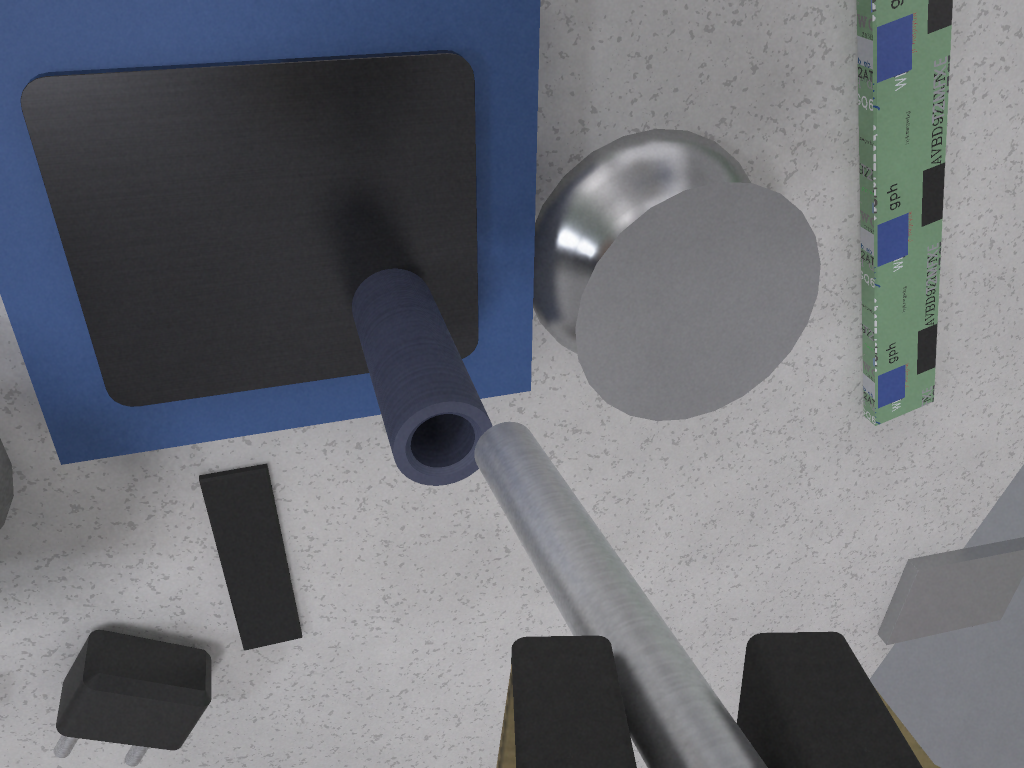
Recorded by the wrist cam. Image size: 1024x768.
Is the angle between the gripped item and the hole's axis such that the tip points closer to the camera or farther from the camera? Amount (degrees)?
4° farther

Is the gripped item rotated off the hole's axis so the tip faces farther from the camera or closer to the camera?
Farther

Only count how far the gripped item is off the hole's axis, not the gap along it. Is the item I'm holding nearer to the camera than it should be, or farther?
It's nearer than it should be.

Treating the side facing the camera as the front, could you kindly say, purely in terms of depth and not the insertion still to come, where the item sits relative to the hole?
In front of it

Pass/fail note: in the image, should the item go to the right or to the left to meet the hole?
To the left

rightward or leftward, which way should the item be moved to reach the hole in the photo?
leftward

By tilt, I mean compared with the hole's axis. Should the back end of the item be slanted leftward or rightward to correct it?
It should be slanted leftward.

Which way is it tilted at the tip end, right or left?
left
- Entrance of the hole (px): [444, 444]
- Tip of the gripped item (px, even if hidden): [502, 446]
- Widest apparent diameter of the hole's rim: 66 px
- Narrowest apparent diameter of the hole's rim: 51 px
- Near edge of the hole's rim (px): [433, 420]
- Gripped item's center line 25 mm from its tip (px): [568, 551]
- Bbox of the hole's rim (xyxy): [412, 417, 476, 471]
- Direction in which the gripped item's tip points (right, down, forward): [-0.33, -0.44, 0.83]
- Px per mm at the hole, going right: 6.0

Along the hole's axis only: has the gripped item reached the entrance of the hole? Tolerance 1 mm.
No
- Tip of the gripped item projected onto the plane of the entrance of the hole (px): [471, 380]
